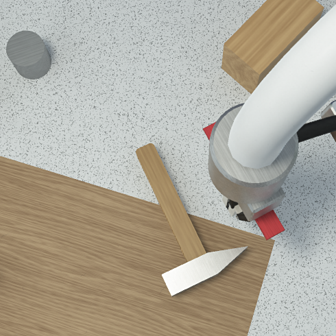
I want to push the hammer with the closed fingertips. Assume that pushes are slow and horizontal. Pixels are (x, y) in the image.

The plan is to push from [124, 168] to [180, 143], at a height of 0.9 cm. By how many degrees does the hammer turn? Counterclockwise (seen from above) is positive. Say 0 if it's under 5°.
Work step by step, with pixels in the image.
In the image, it goes mostly right.
The center of mass is at [196, 264].
The push's line passes above the center of mass.
Pushing right, above the center of mass, turns it clockwise.
Answer: -26
